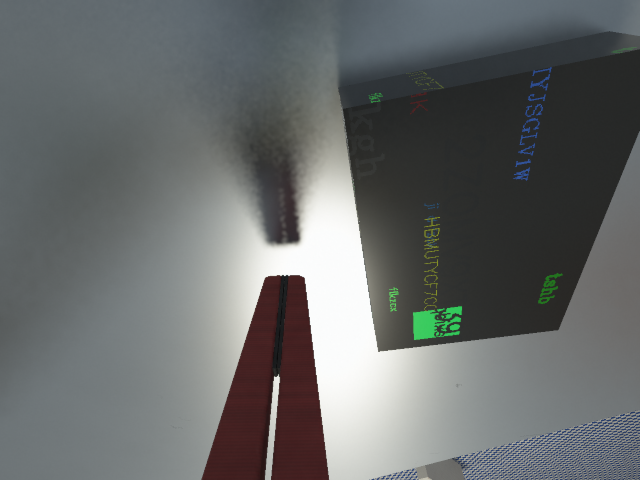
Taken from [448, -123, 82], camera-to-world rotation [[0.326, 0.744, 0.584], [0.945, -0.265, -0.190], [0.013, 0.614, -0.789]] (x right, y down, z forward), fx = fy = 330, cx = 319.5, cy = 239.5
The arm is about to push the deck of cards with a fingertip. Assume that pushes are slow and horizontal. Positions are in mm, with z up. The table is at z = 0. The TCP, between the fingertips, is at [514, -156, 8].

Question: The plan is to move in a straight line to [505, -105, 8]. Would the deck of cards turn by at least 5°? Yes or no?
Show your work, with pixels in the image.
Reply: The push goes from [285, 279] to [448, 211].
In the image, it goes mostly right.
The center of mass is at [466, 229].
The push's line passes above the center of mass.
Pushing right, above the center of mass, turns it clockwise.
Answer: Yes
